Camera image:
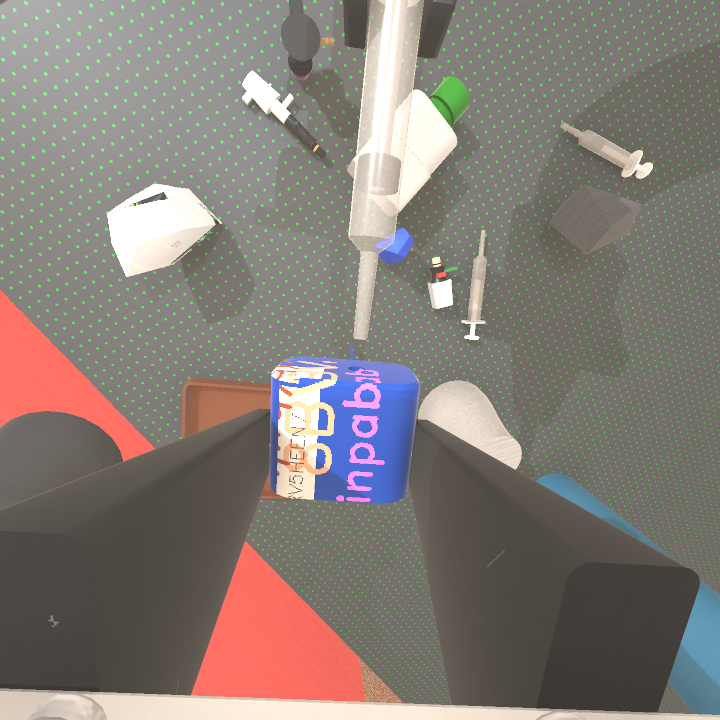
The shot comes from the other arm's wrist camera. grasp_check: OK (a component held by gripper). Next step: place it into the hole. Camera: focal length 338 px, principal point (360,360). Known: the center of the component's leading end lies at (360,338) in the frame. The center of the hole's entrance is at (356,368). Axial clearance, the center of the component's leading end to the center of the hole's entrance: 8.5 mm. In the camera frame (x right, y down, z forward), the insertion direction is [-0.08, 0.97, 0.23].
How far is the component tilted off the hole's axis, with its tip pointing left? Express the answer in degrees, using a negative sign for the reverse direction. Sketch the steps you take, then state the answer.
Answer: Tip at (360,338)
50 mm back along its center line: (384,121)
If it were straight, that would be at (377,119)
The difference has a component of 6.6 px right
At about 4.43 px/mm, that's 6.6 / 4.43 = 1.5 mm
Its back end leans asin(1.5 / 50) = 2° that way, so its tip points left
Final answer: 2

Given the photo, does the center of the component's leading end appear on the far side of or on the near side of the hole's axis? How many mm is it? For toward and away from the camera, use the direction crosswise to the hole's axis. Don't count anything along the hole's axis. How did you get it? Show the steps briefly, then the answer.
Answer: Tip at (360,338), hole at (356,368)
Gap along the axis ≈ 8.5 mm
Pushed straight in, it lands at (357,370)
Its miss has a component of 1.3 px to the near side
Scale that way ≈ 0.95 px/mm
Offset = 1.3 / 0.95 = 1.4 mm
Final answer: near side, 1.4 mm

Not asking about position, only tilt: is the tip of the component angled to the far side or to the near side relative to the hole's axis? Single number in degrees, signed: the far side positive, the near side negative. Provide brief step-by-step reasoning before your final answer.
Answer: If it were straight, the component would be seen about 81° from end-on
It's seen about 82° from end-on
Its back end leans 82 - 81 = 1° to the far side, so its tip points to the near side
Final answer: -1
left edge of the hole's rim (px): (347,368)
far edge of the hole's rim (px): (357,366)
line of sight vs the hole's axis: 75 degrees
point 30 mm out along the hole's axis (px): (366,251)
